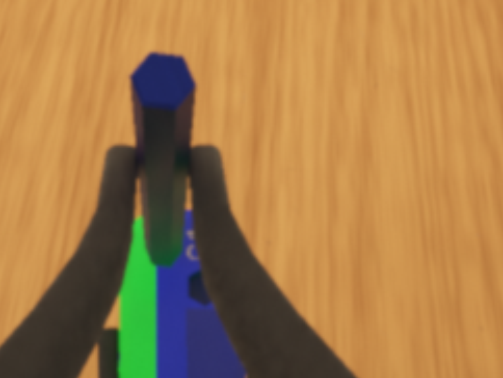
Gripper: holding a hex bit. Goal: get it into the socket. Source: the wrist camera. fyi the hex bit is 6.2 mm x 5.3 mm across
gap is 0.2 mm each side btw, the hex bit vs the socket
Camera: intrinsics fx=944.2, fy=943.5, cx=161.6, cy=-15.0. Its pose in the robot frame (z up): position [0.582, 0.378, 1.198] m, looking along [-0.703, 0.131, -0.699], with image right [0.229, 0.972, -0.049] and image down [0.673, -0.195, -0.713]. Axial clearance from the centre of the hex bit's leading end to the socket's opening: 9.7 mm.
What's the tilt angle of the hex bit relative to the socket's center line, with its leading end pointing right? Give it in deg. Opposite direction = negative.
0.0
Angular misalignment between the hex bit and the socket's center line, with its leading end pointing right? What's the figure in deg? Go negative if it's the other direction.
0.0
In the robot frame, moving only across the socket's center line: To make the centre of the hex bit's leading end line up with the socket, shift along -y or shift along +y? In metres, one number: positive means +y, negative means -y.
0.006
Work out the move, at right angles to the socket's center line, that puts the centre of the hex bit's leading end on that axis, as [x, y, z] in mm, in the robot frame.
[5.4, 5.8, -1.7]
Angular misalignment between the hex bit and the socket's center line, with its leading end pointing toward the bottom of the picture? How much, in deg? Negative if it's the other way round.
0.0
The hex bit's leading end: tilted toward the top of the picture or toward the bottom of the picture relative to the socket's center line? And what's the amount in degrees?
0.0 deg
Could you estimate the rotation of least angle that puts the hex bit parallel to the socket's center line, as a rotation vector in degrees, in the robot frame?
[0, 0, 0]
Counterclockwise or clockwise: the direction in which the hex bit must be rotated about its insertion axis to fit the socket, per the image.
clockwise
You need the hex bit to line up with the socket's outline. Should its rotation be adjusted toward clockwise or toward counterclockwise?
It should be adjusted toward clockwise.
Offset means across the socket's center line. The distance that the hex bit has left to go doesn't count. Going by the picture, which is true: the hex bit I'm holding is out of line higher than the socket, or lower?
higher
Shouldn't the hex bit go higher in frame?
No
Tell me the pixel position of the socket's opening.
[204, 286]
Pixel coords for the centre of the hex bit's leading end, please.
[163, 250]
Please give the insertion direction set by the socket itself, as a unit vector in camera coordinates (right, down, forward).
[0.00, 0.45, 0.89]
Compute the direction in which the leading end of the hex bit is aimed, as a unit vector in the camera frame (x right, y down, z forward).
[0.00, 0.45, 0.89]
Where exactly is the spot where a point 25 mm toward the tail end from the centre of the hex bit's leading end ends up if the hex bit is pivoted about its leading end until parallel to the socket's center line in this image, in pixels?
[163, 213]
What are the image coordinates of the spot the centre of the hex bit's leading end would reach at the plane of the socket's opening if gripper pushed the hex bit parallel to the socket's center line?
[163, 261]
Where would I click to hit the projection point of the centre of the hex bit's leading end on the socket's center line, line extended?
[206, 276]
